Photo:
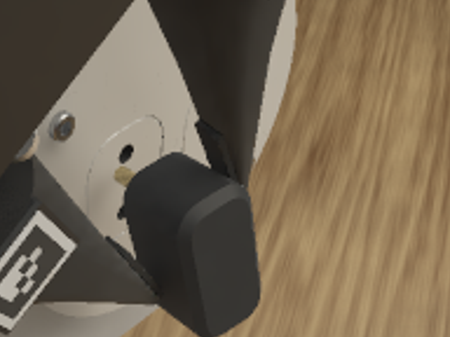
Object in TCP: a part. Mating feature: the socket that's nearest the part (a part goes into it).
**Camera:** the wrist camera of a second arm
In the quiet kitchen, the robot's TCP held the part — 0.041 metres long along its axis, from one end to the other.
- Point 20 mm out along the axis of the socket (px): (180, 221)
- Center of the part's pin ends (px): (127, 204)
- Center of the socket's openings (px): (125, 183)
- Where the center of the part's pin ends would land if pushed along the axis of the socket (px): (111, 193)
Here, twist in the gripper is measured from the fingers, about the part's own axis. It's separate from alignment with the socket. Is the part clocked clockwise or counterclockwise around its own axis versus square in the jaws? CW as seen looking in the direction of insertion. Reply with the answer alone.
Clockwise
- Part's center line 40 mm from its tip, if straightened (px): (244, 285)
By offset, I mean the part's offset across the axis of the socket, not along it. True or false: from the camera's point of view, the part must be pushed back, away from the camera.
True
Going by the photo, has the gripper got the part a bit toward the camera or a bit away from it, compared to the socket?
A bit toward the camera, 2.8 mm.
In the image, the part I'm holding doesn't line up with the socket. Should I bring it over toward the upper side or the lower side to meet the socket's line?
upper
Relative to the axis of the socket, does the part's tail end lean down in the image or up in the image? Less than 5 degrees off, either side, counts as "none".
none
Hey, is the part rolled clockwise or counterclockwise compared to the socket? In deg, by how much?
Counterclockwise, 7 degrees
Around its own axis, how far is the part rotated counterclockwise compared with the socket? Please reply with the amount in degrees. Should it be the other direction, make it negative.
7
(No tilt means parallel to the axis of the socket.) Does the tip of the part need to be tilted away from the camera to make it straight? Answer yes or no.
no
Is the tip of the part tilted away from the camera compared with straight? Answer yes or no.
yes
